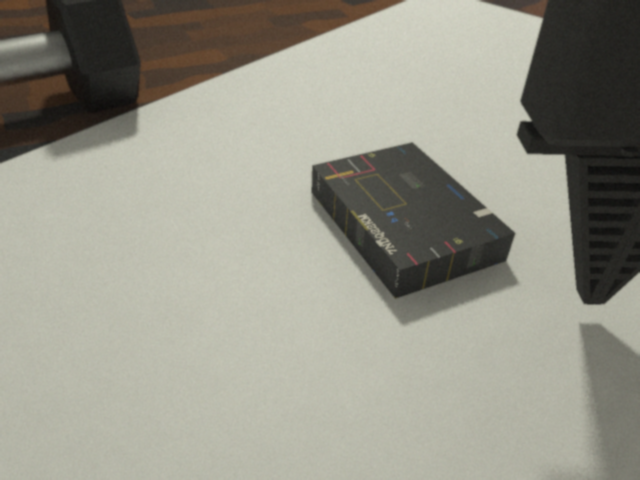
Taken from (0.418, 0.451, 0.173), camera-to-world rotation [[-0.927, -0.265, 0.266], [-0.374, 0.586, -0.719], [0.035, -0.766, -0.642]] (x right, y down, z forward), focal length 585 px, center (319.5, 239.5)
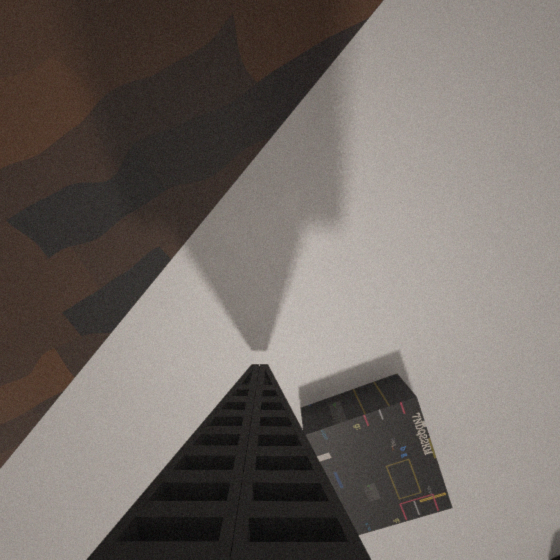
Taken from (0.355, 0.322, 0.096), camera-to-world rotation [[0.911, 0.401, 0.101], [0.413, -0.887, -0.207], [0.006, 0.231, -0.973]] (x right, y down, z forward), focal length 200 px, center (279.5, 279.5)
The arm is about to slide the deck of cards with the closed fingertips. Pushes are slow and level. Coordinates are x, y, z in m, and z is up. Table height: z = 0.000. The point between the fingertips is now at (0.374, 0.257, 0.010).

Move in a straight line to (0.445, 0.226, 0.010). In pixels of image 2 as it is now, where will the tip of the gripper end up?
(354, 458)

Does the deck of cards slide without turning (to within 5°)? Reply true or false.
false

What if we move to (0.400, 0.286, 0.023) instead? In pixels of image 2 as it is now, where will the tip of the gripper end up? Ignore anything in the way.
(340, 358)

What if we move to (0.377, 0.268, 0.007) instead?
(274, 350)

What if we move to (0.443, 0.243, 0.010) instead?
(366, 435)

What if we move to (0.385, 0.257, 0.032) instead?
(279, 419)

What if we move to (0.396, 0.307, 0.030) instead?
(364, 318)

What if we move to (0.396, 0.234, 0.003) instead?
(280, 406)
